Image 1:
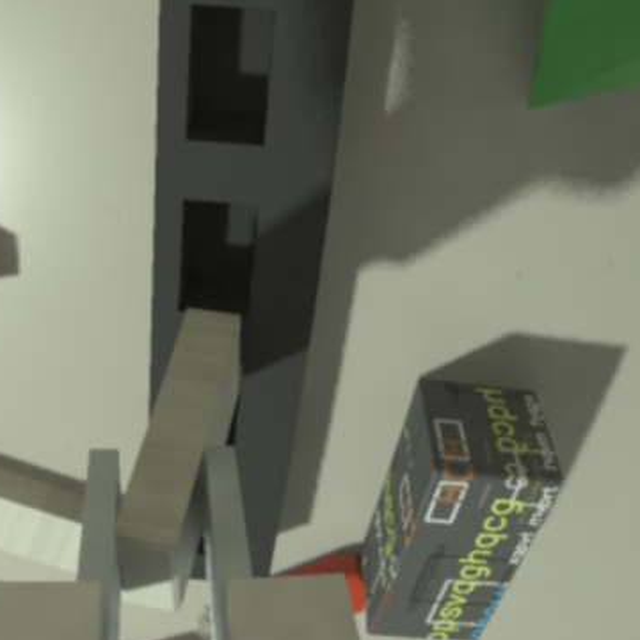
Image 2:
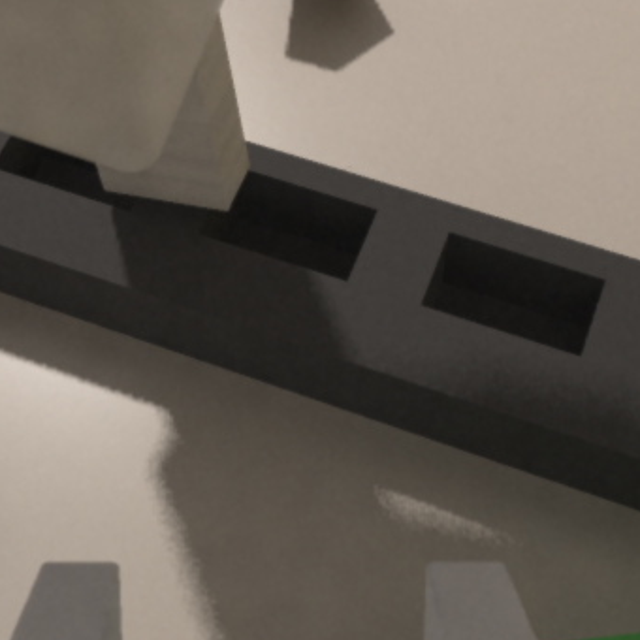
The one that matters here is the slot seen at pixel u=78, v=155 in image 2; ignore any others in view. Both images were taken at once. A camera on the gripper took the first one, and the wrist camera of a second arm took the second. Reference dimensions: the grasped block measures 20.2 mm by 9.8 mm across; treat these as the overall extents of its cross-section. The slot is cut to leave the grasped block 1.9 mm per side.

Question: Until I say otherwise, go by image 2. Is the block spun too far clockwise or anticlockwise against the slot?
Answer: anticlockwise

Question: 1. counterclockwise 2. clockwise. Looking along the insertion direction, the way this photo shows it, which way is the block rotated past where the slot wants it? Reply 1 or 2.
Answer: 1

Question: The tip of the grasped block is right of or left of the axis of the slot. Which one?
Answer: right

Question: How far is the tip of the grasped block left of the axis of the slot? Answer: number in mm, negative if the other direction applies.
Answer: -14

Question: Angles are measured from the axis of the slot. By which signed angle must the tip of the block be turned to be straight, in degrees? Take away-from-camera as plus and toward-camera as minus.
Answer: +11°

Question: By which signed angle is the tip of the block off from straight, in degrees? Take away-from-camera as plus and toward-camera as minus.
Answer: -11°

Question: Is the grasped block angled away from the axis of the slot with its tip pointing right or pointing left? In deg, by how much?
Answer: right, 3°

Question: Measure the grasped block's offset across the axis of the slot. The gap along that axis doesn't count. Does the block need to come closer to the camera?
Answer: No.

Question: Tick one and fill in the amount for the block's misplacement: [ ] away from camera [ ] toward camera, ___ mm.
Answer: Toward camera, 11 mm

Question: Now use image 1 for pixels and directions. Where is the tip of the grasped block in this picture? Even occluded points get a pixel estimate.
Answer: (214, 347)

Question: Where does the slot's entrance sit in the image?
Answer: (206, 407)

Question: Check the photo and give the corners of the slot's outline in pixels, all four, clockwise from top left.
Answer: (175, 358), (244, 364), (234, 452), (171, 446)

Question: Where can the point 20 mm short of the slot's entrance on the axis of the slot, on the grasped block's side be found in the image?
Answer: (198, 475)

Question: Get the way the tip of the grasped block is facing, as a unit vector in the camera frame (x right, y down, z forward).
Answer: [0.26, -0.64, 0.72]

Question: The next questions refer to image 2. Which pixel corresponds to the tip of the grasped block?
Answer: (178, 181)

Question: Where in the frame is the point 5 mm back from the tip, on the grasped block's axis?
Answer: (172, 158)

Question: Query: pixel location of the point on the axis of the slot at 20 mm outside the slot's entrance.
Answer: (57, 74)

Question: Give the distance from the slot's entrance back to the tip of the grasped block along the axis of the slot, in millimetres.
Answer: 3 mm

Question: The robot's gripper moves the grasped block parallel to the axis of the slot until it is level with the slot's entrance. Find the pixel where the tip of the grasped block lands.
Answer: (179, 192)

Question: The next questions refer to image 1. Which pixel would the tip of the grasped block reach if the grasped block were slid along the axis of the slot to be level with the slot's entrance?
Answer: (215, 338)

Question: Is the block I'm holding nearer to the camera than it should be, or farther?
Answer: It's nearer than it should be.

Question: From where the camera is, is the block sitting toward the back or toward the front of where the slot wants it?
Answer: front
